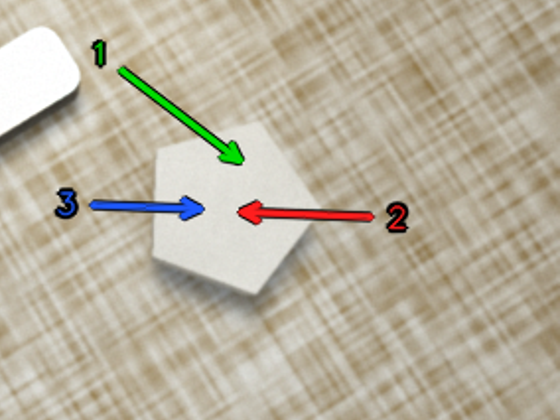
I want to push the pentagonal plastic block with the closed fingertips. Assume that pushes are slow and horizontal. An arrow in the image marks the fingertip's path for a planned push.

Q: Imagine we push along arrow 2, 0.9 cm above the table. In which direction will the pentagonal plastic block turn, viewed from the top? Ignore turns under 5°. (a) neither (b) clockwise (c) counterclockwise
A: a
